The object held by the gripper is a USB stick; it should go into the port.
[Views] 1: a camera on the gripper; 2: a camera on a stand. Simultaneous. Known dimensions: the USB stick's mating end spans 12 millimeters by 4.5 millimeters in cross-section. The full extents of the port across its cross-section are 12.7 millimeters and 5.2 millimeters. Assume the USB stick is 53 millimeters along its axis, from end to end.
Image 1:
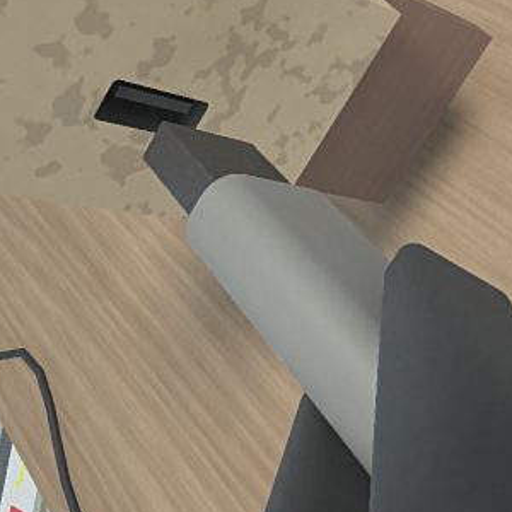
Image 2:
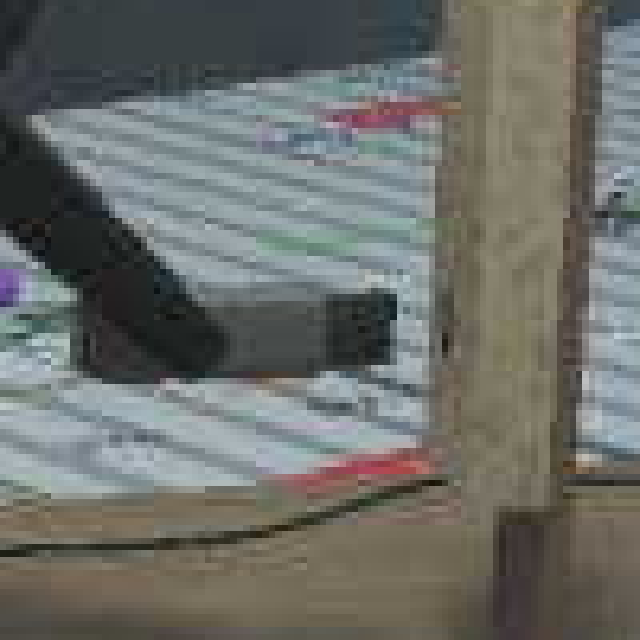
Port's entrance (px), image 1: (153, 110)
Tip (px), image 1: (198, 149)
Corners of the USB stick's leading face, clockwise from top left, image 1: (161, 119), (252, 142), (232, 177), (140, 157)
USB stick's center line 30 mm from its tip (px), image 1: (366, 337)
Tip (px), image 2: (391, 327)
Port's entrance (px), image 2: (447, 323)
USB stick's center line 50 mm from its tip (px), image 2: (94, 336)
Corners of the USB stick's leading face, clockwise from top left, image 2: (389, 288), (396, 295), (393, 366), (386, 358)
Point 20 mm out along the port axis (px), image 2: (329, 325)
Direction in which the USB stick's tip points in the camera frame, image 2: [0.97, -0.06, 0.23]
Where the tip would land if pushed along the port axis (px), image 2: (449, 326)
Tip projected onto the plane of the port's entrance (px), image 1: (160, 99)
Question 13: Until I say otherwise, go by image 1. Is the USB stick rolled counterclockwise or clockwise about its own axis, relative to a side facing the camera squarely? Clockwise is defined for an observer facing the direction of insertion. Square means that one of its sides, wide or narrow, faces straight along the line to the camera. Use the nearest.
Counterclockwise
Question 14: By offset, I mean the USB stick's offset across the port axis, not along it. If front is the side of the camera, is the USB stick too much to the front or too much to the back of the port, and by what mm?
Too much to the front, 0.7 mm.
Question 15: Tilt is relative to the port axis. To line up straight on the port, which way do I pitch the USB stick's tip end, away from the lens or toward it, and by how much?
Toward the lens, 2°
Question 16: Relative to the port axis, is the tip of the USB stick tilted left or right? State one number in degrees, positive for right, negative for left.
-3
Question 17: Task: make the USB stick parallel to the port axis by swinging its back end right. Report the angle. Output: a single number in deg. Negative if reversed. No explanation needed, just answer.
-3
